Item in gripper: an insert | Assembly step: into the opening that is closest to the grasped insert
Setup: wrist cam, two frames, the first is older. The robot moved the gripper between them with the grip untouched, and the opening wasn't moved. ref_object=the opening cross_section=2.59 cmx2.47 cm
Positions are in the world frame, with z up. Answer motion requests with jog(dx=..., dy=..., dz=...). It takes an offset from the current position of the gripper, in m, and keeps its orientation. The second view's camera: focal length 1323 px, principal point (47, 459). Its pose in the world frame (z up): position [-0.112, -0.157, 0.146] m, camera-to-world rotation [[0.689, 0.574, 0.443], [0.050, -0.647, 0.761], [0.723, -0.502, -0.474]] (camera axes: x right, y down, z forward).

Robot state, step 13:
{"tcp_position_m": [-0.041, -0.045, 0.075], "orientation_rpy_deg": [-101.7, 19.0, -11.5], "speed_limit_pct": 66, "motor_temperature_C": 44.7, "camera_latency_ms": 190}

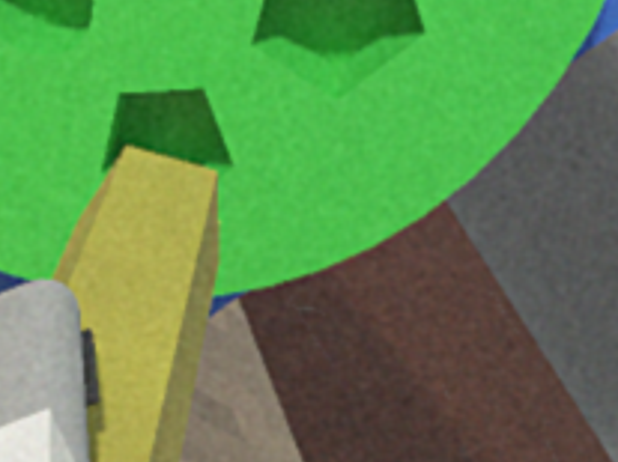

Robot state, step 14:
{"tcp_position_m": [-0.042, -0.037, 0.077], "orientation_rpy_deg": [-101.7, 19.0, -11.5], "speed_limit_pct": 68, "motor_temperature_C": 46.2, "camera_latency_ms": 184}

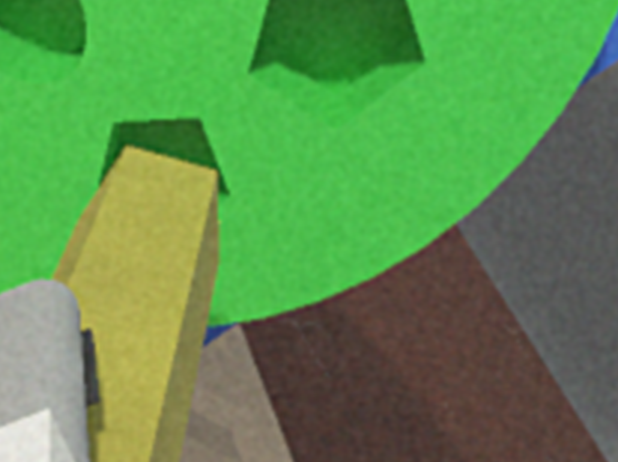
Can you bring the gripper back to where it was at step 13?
jog(dx=0.001, dy=-0.008, dz=-0.002)
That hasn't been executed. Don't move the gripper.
jog(dx=0.000, dy=0.000, dz=0.000)
